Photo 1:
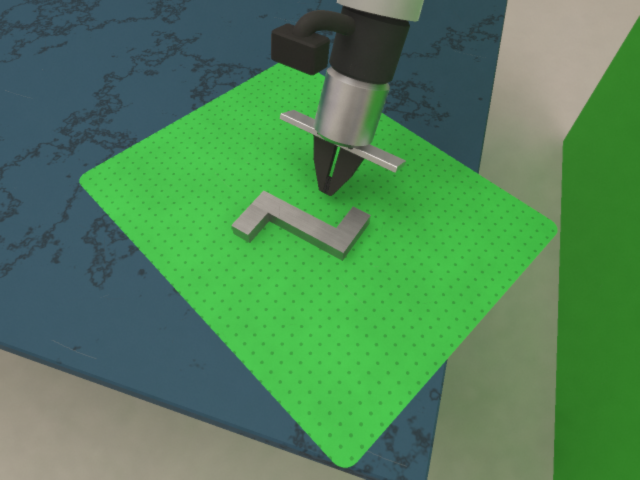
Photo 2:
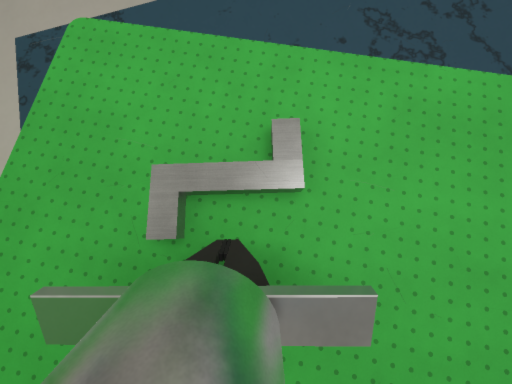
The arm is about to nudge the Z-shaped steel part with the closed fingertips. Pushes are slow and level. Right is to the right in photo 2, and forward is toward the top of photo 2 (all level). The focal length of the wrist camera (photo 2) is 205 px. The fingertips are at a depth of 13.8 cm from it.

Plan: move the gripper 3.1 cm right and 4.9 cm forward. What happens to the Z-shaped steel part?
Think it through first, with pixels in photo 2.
The push goes from (228, 242) to (273, 173).
In photo 2, it goes mostly up.
The center of mass is at (228, 178).
The push's line passes right of the center of mass.
Pushing up, right of the center of mass, turns it counterclockwise.
Answer: It slides, and turns counterclockwise by about 10° (seen from above).

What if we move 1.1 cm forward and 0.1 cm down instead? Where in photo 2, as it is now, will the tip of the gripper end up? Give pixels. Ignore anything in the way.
(228, 226)

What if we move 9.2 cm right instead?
(367, 242)

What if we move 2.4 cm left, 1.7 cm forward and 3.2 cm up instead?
(174, 212)

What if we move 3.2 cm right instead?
(276, 242)
